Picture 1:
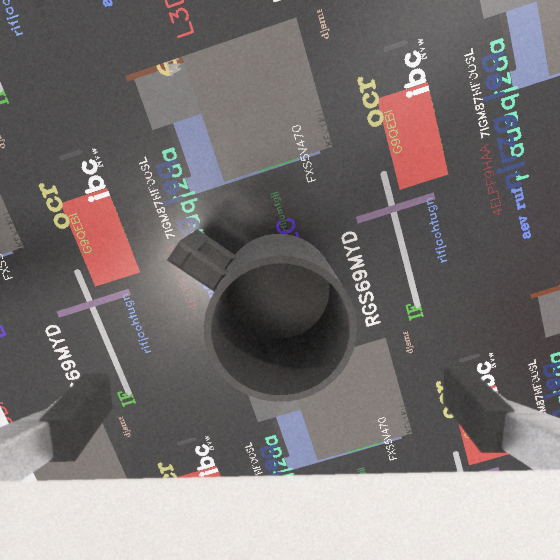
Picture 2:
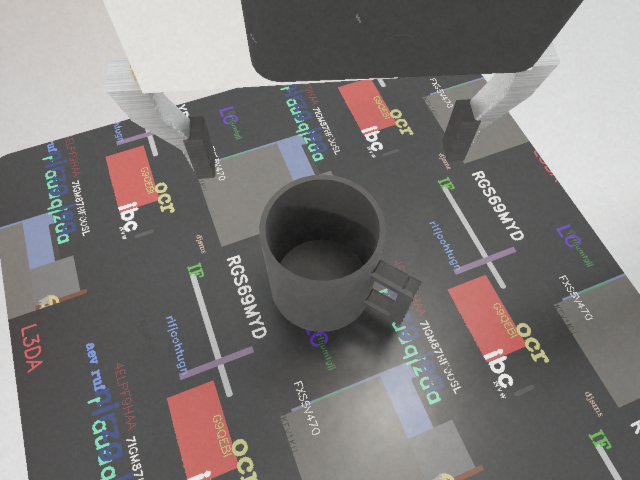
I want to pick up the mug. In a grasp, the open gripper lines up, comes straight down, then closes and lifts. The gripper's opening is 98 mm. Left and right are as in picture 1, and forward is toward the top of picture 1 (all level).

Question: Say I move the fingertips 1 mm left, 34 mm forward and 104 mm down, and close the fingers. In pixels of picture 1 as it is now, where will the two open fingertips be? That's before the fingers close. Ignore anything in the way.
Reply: [176, 234] and [371, 231]

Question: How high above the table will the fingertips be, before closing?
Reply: 65 mm

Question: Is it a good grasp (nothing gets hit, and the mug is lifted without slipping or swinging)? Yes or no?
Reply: No
